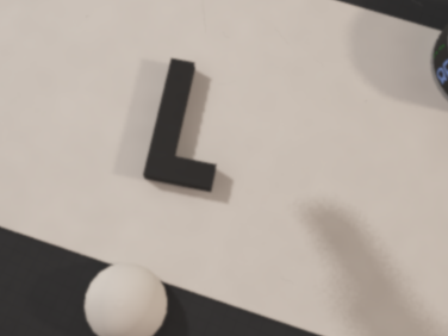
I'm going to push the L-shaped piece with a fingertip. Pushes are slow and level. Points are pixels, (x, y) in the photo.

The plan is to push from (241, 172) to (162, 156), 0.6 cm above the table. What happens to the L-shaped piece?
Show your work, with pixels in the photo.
In the photo, it goes mostly left.
The center of mass is at (175, 133).
The push's line passes below the center of mass.
Pushing left, below the center of mass, turns it clockwise.
Answer: It slides, and turns clockwise by about 40° (seen from above).
